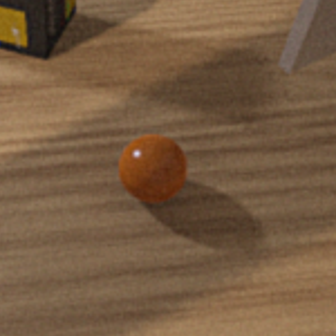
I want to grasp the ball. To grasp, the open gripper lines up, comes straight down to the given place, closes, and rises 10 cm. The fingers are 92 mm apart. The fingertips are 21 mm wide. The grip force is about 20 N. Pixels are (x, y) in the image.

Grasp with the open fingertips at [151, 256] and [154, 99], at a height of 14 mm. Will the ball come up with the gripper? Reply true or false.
true
